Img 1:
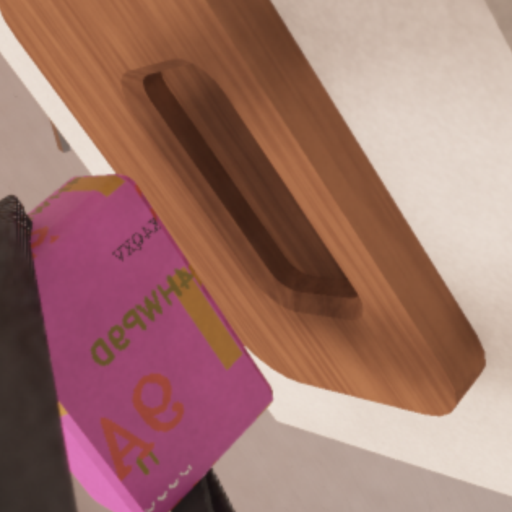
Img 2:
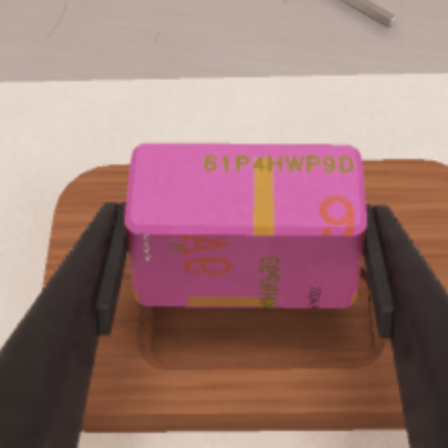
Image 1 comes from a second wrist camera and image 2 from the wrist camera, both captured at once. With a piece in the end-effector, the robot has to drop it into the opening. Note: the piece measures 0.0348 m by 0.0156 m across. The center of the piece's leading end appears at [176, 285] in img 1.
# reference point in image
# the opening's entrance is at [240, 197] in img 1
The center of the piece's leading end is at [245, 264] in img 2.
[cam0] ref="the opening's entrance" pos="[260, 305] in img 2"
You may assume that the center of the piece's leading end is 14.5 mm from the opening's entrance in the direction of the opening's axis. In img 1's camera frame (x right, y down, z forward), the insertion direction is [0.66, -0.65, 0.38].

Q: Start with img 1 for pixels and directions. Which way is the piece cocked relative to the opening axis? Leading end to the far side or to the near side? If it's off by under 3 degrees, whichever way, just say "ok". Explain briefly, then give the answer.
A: If it were straight, the piece would be seen about 70° from end-on
It's seen about 69° from end-on
Its rear end leans 70 - 69 = 1° to the near side, so its leading end points to the far side
Final answer: ok

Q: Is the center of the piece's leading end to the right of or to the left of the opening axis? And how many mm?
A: 2.1 mm right

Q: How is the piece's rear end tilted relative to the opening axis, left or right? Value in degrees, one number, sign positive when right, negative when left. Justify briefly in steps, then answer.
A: Leading end at [176, 285]
10 mm back along its center line: [118, 339]
If it were straight, that would be at [121, 342]
The difference has a component of 3.6 px left
At about 8.47 px/mm, that's 3.6 / 8.47 = 0.4 mm
Its rear end leans asin(0.4 / 10) = 2° that way, so its leading end points right
Final answer: -2

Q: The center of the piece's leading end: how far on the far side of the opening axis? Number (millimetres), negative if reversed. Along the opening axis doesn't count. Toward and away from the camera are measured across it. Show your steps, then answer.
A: Img 1: leading end at [176, 285], opening at [240, 197]
Img 2: leading end at [245, 264], opening at [260, 305]
Let g be the gap along the axis, d the offset away from img 1's camera, and s the offset to the right in img 1
s ≈ 2.1 mm
In img 1 it looks 13.1 mm out along the axis: 0.9 g + 0.44 d = 13.1
In img 2 it looks 6.3 mm out along the axis: 0.47 g + 0.83 d - 0.3 s = 6.3
Solving: g = 14.5 mm, d = 0.1 mm
Final answer: 0.1
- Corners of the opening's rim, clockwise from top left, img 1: [124, 87], [198, 69], [359, 311], [274, 299]
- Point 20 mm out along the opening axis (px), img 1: [134, 304]
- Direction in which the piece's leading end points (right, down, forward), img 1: [0.68, -0.61, 0.40]
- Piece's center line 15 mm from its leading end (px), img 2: [245, 212]
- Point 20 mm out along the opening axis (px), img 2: [256, 241]
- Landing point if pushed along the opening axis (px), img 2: [249, 308]
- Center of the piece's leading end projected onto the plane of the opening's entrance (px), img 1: [251, 209]
